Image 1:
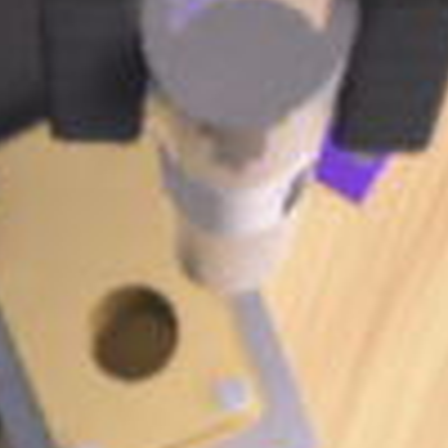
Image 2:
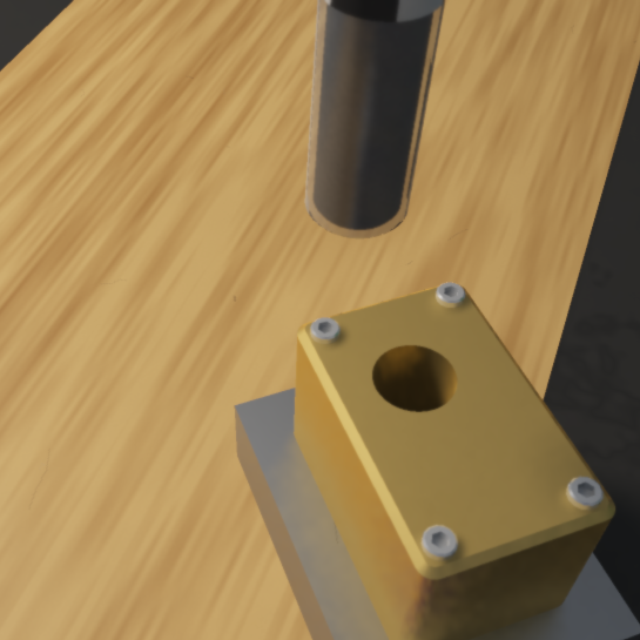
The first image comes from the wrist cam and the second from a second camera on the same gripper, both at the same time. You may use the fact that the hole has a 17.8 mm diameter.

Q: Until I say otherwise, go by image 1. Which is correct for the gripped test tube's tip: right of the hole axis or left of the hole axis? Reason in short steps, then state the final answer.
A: Lower end at [230, 233], hole at [133, 333]
Gap along the axis ≈ 52.3 mm
Pushed straight in, it lands at [218, 298]
Its miss has a component of 85.2 px right
Scale that way ≈ 5.32 px/mm
Offset = 85.2 / 5.32 = 16.0 mm
Answer: right
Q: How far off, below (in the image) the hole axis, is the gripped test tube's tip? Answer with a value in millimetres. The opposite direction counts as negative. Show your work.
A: Lower end at [230, 233], hole at [133, 333]
Gap along the axis ≈ 52.3 mm
Pushed straight in, it lands at [218, 298]
Its miss has a component of 33.7 px up in the image
Scale that way ≈ 5.61 px/mm
Offset = 33.7 / 5.61 = 6.0 mm
Answer: -6.0
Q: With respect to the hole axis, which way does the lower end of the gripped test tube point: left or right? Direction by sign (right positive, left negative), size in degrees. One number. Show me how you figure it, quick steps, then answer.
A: Lower end at [230, 233]
50 mm back along its center line: [239, 119]
If it were straight, that would be at [249, 117]
The difference has a component of 10.3 px left
At about 10.08 px/mm, that's 10.3 / 10.08 = 1.0 mm
Its top leans asin(1.0 / 50) = 1° that way, so its lower end points right
Answer: 1
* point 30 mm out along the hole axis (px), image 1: [125, 306]
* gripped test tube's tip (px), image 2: [355, 206]
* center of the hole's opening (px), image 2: [414, 377]
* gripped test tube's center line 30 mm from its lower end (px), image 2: [375, 42]
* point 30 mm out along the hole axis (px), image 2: [433, 278]
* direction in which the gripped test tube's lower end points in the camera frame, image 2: [0.00, 0.64, 0.77]
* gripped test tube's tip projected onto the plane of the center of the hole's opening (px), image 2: [338, 397]
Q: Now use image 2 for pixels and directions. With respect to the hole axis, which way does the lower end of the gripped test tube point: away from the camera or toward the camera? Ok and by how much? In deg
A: 0°
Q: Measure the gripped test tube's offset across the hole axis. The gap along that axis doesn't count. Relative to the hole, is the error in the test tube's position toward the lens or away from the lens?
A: Toward the lens
